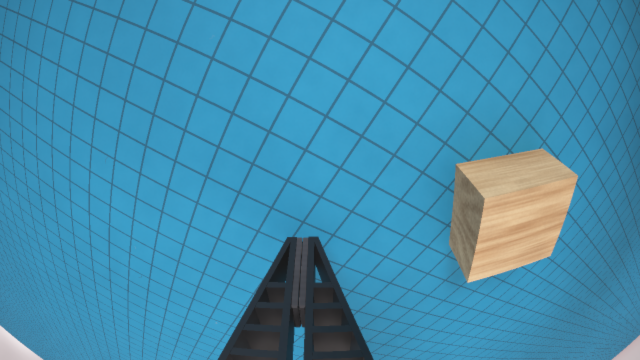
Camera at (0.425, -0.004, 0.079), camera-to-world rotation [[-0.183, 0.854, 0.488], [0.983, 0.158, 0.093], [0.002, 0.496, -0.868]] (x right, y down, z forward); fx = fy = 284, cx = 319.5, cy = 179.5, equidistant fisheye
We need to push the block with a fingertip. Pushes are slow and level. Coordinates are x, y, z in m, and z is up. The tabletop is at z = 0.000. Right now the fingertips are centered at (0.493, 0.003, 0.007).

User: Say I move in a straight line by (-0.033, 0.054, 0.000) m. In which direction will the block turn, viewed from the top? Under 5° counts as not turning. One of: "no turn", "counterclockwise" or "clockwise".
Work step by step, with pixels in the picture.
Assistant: The push goes from (303, 248) to (478, 192).
In the picture, it goes mostly right.
The center of mass is at (510, 214). Projected to the push's height, it's at (506, 209).
The push's line passes above the center of mass.
Pushing right, above the center of mass, turns it clockwise.
Answer: clockwise

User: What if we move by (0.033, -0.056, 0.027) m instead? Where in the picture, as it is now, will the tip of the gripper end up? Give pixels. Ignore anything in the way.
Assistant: (145, 329)

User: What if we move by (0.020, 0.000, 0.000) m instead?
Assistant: (296, 284)
